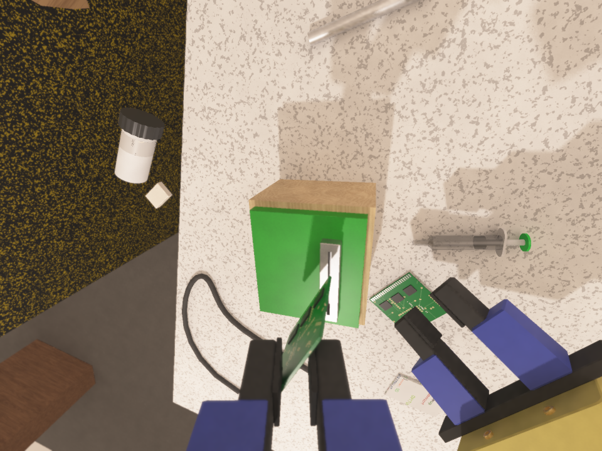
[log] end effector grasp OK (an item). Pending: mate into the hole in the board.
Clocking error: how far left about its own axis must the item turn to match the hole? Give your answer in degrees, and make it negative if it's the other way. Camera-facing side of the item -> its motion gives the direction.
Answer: 29

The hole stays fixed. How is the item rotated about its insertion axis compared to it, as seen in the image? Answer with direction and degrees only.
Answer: clockwise 29 degrees

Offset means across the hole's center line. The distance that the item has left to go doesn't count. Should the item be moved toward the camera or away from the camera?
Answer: toward the camera

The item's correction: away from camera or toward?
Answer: Toward the camera.

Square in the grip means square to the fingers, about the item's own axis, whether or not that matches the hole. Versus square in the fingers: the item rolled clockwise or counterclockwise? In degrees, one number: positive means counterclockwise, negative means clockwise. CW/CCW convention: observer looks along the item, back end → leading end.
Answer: -29

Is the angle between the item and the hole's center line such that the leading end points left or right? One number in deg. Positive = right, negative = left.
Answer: -3

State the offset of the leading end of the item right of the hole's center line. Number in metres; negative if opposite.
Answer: -0.0073

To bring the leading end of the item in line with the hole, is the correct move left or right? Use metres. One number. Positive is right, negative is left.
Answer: 0.0073

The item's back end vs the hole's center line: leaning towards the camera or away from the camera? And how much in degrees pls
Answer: 9° towards

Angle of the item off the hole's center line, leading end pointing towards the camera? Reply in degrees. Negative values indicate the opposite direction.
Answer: -9

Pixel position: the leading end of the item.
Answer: [309, 305]

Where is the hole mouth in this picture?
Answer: [329, 285]

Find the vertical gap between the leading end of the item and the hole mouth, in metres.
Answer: 0.0148

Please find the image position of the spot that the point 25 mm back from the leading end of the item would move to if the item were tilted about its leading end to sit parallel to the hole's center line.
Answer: [298, 337]

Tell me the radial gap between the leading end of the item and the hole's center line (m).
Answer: 0.0108
